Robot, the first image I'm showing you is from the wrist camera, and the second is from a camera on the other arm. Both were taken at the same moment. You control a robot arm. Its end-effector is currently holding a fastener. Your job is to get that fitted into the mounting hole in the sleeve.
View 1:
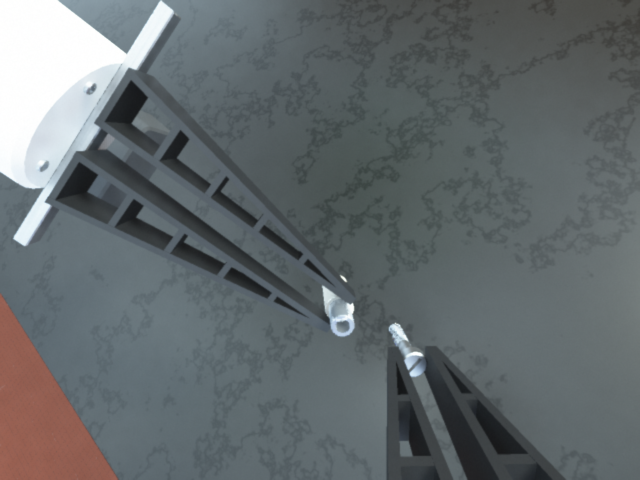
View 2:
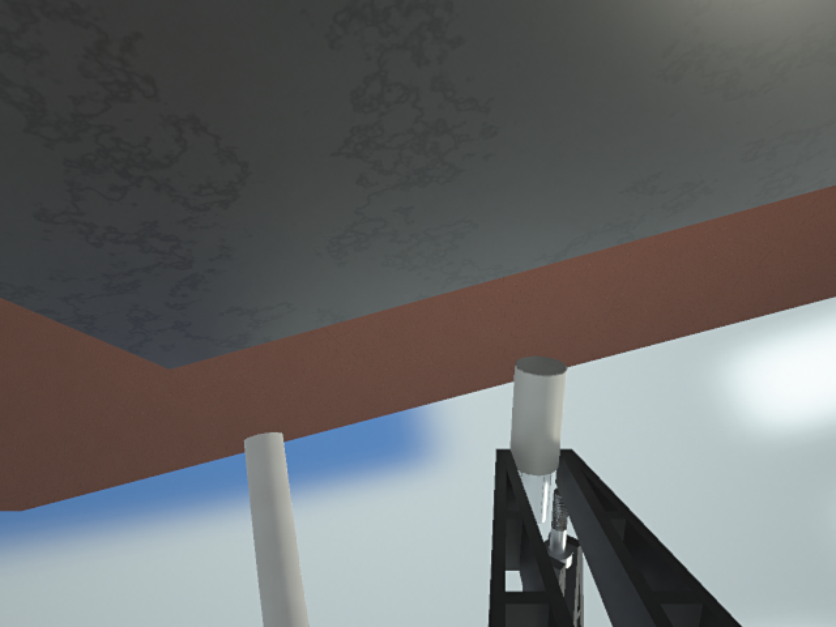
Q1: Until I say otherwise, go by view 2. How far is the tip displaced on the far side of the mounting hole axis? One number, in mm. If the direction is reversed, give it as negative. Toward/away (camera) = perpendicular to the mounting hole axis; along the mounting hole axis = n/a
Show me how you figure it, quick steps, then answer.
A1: View 2: tip at [561, 491], mounting hole at [529, 513]
View 1: tip at [394, 328], mounting hole at [342, 326]
Let g be the gap along the axis, d the offset away from view 2's camera, and s the offset to the right in view 2
s ≈ 8.5 mm
In view 2 it looks -7.7 mm out along the axis: 0.8 g - 0.61 d + 0.02 s = -7.7
In view 1 it looks 20.5 mm across the axis (right is positive): 0.84 d + 0.54 s = 20.5
Solving: g = 4.6 mm, d = 18.9 mm
Final answer: 18.9
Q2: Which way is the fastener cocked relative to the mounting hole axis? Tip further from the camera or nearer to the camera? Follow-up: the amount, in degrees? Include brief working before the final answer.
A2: Tip at [561, 491]
20 mm back along its center line: [557, 543]
If it were straight, that would be at [556, 545]
The difference has a component of 1.6 px further from the camera
At about 2.16 px/mm, that's 1.6 / 2.16 = 0.7 mm
Its rear end leans asin(0.7 / 20) = 2° that way, so its tip points nearer to the camera
Final answer: 2° nearer
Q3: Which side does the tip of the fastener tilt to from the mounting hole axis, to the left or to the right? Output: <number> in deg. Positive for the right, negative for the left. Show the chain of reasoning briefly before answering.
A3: Tip at [561, 491]
20 mm back along its center line: [557, 543]
If it were straight, that would be at [556, 545]
The difference has a component of 0.8 px to the right
At about 3.28 px/mm, that's 0.8 / 3.28 = 0.2 mm
Its rear end leans asin(0.2 / 20) = 1° that way, so its tip points to the left
Final answer: -1
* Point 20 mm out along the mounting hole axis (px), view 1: [347, 352]
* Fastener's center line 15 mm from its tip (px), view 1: [405, 348]
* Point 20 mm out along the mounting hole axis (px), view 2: [525, 571]
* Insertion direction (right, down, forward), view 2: [0.00, -0.96, -0.29]
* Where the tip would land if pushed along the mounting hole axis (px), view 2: [563, 479]
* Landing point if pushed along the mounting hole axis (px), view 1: [392, 323]
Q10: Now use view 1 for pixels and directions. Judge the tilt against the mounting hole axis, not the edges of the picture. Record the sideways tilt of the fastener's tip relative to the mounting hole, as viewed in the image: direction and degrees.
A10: Left, 2°
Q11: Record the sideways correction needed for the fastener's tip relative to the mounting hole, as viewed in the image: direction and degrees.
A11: Right, 2°
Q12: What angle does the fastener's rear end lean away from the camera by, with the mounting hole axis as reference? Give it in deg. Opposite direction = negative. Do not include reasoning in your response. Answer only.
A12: 1
